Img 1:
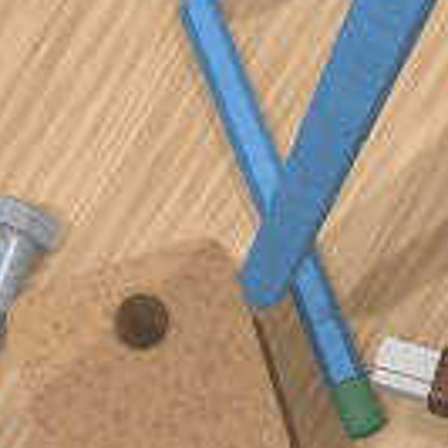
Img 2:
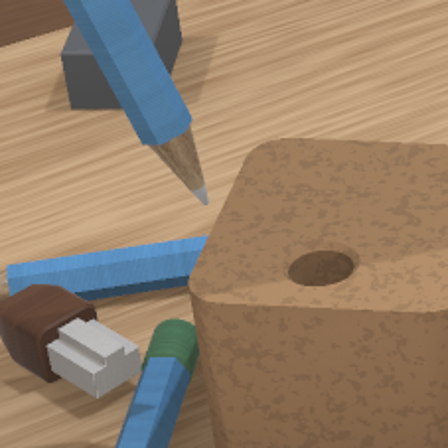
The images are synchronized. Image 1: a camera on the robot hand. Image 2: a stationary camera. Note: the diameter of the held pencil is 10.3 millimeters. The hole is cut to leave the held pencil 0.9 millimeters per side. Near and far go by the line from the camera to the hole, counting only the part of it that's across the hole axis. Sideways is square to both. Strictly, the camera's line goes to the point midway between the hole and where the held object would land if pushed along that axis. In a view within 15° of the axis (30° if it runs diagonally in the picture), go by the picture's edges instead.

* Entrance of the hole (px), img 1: (140, 319)
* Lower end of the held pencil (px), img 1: (249, 316)
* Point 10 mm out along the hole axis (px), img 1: (128, 302)
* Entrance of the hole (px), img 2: (320, 263)
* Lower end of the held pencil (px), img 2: (206, 204)
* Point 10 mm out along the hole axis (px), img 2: (315, 219)
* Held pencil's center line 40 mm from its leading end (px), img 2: (109, 23)
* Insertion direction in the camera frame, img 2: [-0.02, 0.83, 0.56]
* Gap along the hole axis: 6.1 mm
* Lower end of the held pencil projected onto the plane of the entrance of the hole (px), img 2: (210, 230)
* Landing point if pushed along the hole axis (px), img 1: (253, 326)
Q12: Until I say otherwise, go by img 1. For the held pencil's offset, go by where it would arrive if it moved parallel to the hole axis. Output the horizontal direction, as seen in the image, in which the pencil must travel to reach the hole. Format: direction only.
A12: left
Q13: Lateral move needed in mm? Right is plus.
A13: -20.6 mm
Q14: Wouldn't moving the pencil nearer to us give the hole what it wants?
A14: No
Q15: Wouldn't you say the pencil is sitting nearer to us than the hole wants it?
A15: Yes
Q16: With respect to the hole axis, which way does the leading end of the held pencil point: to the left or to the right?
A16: Left
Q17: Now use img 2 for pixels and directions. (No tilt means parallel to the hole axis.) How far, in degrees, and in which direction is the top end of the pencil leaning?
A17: 17.8° to the left
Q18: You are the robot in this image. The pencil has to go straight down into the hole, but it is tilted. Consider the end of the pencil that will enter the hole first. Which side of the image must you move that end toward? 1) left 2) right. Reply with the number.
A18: 1
